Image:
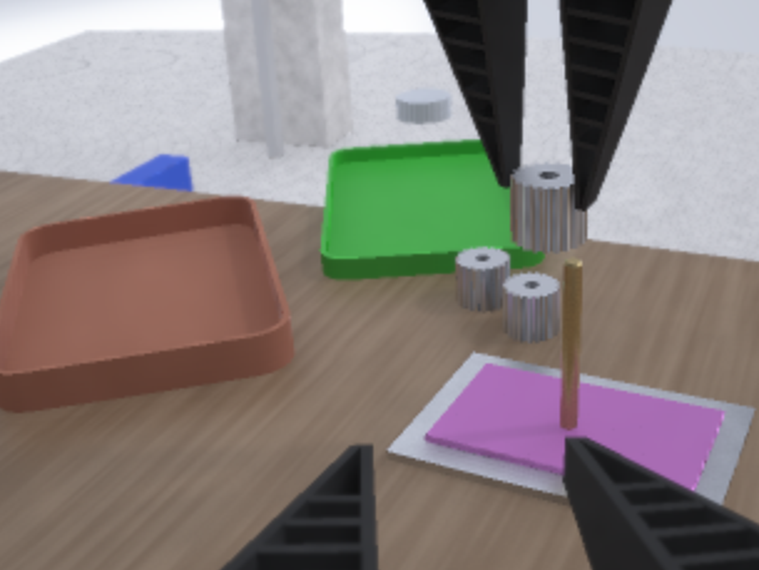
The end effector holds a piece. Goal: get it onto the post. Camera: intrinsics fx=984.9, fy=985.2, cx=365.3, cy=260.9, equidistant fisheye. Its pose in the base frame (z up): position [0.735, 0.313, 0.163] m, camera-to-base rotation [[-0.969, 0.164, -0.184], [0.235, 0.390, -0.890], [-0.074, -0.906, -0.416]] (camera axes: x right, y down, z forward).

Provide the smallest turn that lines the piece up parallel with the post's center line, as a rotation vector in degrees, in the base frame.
[0, 0, 0]
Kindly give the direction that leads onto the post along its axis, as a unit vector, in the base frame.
[0.00, 0.00, -1.00]
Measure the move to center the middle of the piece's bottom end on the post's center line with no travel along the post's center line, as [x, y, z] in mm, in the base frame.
[-6.3, 3.1, 0.0]
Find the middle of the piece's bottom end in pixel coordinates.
[548, 237]
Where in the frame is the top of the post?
[573, 260]
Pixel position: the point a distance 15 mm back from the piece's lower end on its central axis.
[548, 188]
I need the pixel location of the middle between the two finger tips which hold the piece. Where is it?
[547, 193]
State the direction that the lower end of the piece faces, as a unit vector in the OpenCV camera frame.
[0.07, 0.91, 0.42]
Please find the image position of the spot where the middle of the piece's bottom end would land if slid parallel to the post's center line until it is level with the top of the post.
[548, 260]
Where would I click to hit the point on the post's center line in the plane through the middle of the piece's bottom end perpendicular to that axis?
[573, 238]
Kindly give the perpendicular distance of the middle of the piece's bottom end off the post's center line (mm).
7 mm
